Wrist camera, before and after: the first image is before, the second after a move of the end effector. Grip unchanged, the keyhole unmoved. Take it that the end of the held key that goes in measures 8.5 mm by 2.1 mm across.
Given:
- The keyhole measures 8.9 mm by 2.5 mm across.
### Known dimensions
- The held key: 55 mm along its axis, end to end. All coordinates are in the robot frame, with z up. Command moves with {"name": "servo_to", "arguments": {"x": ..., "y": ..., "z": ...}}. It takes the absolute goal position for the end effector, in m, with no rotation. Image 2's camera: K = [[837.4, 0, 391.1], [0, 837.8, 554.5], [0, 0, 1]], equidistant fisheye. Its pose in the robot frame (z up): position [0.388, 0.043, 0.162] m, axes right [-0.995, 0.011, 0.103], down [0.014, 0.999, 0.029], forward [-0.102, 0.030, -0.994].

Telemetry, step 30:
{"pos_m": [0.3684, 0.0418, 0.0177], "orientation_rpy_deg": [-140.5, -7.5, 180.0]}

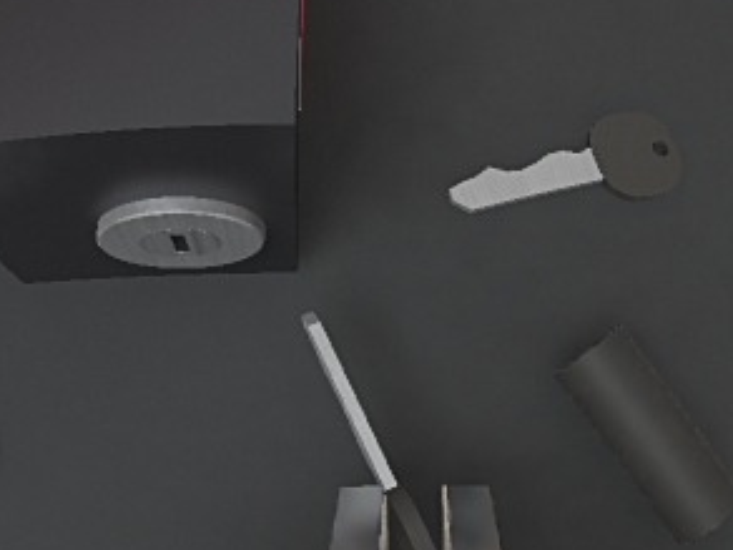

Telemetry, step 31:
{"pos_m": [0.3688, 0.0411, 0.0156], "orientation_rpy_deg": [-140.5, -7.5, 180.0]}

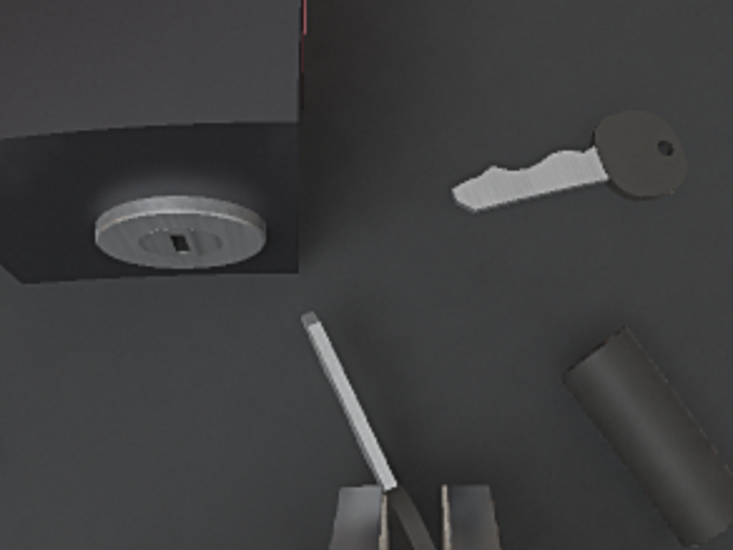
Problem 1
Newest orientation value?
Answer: [-140.5, -7.5, 180.0]
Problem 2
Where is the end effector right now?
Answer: [0.3688, 0.0411, 0.0156]
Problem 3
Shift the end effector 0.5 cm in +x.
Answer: {"name": "servo_to", "arguments": {"x": 0.3738, "y": 0.0411, "z": 0.0156}}
